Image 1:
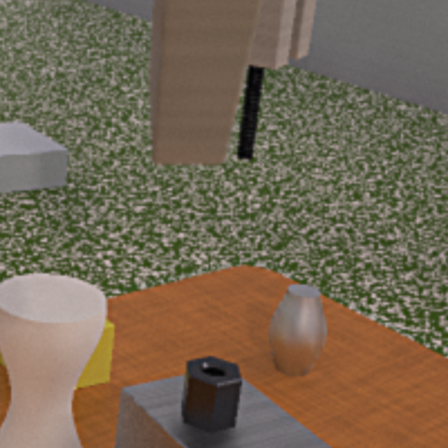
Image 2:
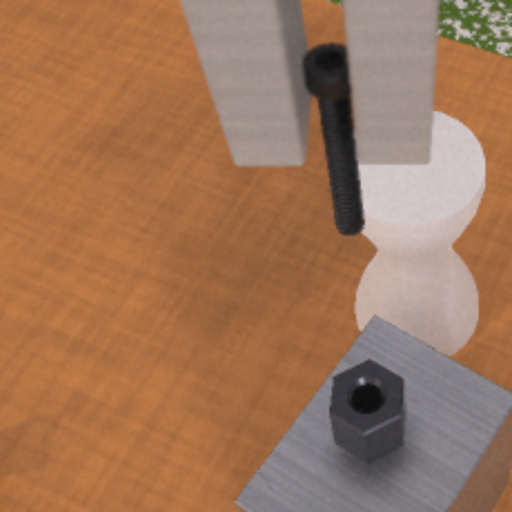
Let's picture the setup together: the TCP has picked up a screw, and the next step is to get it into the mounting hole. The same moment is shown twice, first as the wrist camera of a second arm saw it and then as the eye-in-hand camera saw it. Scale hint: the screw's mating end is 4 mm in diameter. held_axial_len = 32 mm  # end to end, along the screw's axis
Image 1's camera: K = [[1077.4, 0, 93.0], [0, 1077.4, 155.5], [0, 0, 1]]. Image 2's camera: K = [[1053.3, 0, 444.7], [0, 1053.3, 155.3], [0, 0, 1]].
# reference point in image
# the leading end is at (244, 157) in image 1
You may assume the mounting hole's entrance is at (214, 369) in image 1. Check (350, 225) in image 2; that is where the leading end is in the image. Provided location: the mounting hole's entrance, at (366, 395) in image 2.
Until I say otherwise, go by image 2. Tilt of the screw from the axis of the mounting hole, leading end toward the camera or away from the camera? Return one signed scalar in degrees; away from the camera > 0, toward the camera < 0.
0
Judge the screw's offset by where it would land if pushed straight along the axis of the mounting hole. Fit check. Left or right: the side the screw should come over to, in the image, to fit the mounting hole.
Left
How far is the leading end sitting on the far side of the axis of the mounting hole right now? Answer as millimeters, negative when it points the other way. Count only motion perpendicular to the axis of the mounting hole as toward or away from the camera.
-0.2
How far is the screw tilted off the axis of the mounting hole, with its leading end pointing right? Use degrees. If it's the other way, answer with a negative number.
0
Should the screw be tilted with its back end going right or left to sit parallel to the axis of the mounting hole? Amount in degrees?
0 deg
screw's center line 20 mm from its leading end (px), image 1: (255, 70)
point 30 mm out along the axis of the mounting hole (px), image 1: (230, 252)
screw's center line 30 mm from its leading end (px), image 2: (331, 74)
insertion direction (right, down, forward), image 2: [0.00, 0.62, 0.79]
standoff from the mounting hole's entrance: 52.7 mm
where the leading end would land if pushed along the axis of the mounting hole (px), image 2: (372, 395)
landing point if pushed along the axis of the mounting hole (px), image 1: (215, 367)
